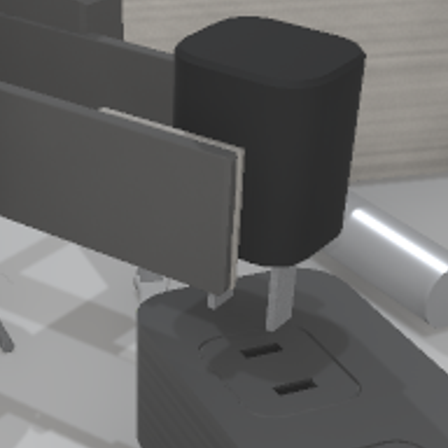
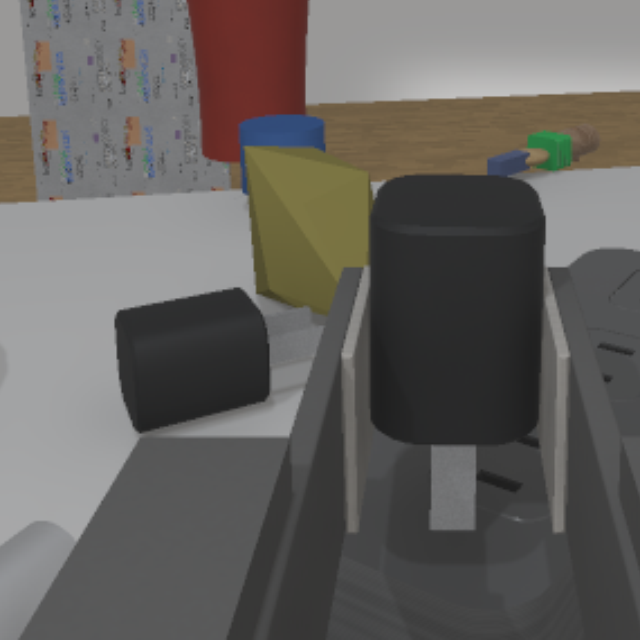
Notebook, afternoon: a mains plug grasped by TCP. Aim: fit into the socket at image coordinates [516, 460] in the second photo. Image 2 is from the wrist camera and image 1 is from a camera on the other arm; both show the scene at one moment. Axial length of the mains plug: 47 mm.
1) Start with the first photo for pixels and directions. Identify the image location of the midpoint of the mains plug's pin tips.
(249, 313)

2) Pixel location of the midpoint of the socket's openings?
(278, 368)

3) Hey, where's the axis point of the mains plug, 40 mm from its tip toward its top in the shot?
(266, 93)

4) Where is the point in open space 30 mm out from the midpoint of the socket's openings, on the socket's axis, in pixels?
(294, 204)

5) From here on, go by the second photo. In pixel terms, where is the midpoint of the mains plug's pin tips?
(452, 501)

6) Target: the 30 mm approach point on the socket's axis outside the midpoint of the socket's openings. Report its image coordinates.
(518, 288)

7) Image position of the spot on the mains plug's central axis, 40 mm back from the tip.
(457, 246)

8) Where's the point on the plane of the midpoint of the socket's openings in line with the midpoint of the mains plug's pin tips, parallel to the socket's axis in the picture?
(452, 511)

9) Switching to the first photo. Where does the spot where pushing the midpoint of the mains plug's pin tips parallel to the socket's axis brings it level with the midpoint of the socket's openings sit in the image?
(248, 321)

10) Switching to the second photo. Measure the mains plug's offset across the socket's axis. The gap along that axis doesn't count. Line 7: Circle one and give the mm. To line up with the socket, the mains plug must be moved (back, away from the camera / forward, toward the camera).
Back, away from the camera, 13.3 mm

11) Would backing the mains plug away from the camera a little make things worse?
No

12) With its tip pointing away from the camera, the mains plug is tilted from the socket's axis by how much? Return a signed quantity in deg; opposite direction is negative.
-1

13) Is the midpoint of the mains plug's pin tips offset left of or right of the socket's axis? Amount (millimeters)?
left, 9.9 mm

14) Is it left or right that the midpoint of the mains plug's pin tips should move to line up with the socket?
right

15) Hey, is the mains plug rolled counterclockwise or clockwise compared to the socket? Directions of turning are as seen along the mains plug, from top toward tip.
counterclockwise

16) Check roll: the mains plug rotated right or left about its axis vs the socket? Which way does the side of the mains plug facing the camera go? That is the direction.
right
